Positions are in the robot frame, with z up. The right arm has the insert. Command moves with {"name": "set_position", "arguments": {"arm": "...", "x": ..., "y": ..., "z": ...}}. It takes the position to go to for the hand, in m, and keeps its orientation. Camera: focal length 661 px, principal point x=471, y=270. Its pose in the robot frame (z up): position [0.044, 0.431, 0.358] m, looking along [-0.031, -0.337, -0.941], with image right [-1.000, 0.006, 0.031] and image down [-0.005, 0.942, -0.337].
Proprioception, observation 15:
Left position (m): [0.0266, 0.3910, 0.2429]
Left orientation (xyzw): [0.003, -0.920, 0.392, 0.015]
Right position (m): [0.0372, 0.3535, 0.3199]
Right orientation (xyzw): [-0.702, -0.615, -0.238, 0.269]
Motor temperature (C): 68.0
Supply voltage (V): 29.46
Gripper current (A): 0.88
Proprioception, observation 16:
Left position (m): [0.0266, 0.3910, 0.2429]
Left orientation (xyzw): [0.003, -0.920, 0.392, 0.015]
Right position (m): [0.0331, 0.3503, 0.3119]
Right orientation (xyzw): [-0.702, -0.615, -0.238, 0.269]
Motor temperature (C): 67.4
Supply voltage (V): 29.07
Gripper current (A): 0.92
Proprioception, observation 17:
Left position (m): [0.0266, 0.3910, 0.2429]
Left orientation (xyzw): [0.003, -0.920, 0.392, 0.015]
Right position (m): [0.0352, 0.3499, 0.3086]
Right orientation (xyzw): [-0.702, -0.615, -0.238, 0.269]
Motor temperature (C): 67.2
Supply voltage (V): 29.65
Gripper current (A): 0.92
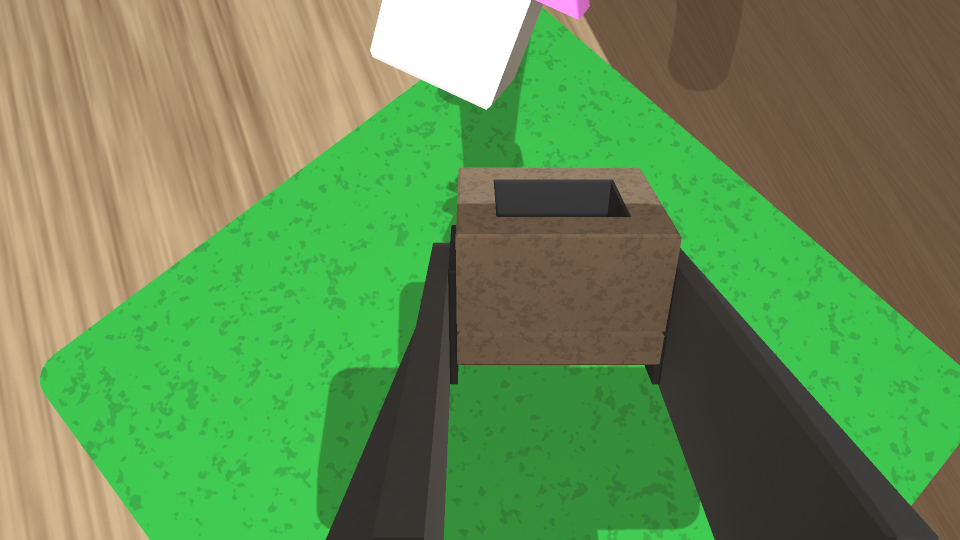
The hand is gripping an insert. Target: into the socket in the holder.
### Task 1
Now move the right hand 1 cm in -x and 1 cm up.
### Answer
{"name": "set_position", "arguments": {"arm": "right", "x": 0.0252, "y": 0.3499, "z": 0.3186}}

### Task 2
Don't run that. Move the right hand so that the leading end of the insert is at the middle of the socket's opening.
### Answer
{"name": "set_position", "arguments": {"arm": "right", "x": 0.0169, "y": 0.3645, "z": 0.2964}}

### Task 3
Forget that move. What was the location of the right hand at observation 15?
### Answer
[0.0372, 0.3535, 0.3199]
